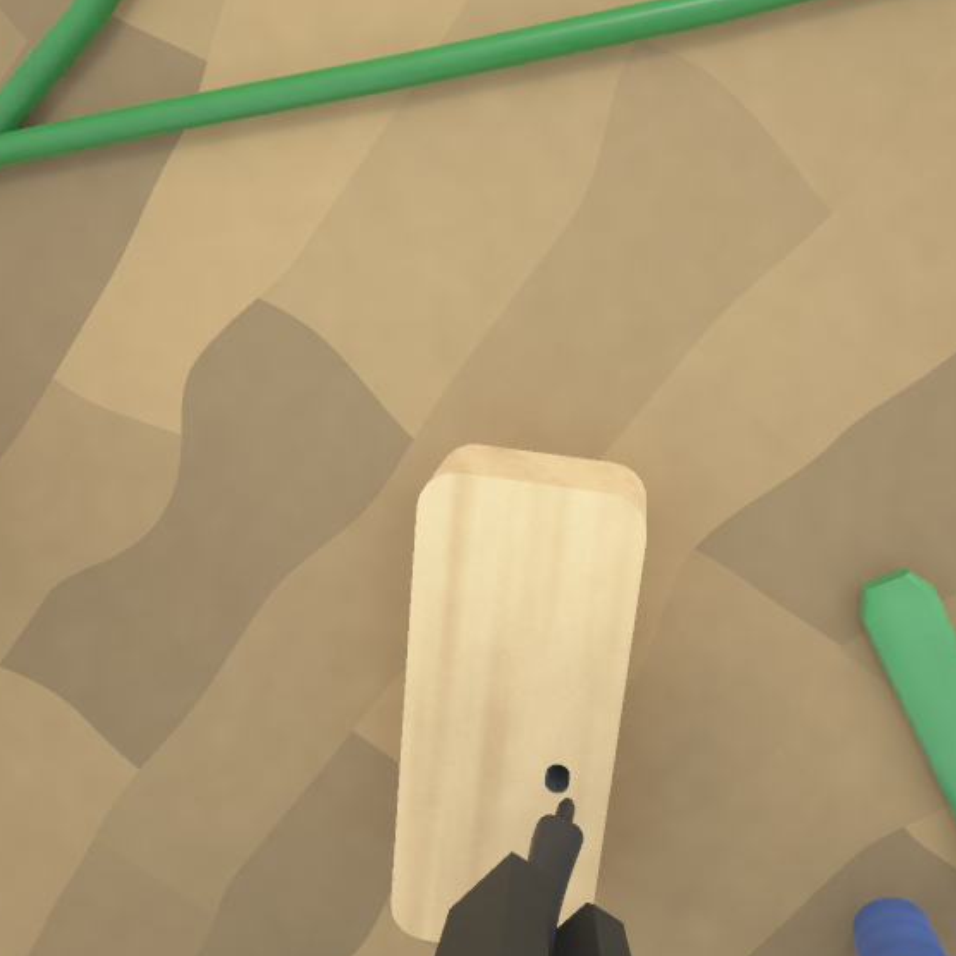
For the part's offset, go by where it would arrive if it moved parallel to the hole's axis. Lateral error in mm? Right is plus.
2 mm
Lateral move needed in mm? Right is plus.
-2 mm
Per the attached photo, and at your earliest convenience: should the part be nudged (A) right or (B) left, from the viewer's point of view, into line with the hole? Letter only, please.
B
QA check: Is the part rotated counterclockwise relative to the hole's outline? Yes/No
No
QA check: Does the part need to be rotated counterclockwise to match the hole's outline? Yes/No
Yes
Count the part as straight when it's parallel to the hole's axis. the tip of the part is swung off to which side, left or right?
right
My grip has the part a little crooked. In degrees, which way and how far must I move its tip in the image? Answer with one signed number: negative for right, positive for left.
6°
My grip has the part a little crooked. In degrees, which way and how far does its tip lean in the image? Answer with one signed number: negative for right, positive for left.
-6°
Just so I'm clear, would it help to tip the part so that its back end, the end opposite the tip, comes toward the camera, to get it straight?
No
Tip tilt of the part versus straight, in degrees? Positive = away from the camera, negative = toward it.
+4°
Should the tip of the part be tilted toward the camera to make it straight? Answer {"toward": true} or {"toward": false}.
{"toward": true}
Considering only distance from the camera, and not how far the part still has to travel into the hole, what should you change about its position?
Move it closer to the camera
